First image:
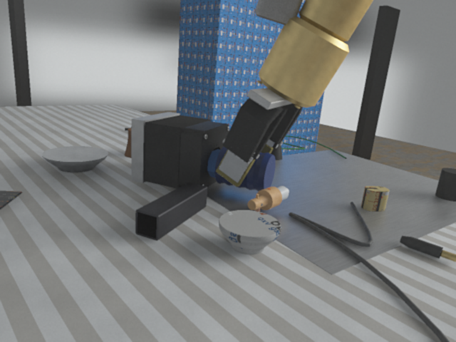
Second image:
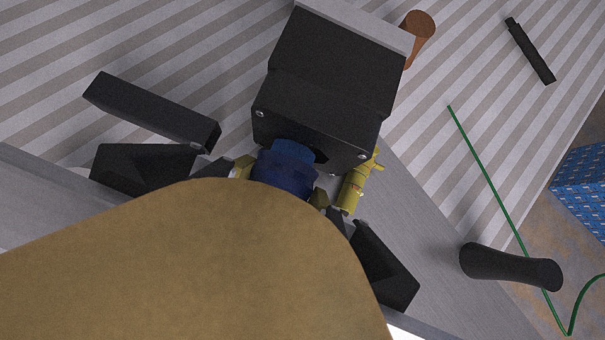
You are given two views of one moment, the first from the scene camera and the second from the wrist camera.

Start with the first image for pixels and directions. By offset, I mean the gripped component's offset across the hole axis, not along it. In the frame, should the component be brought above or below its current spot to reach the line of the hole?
Above

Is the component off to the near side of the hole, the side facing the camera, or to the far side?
near

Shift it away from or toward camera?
Away

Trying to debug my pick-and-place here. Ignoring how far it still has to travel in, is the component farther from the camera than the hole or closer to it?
Closer
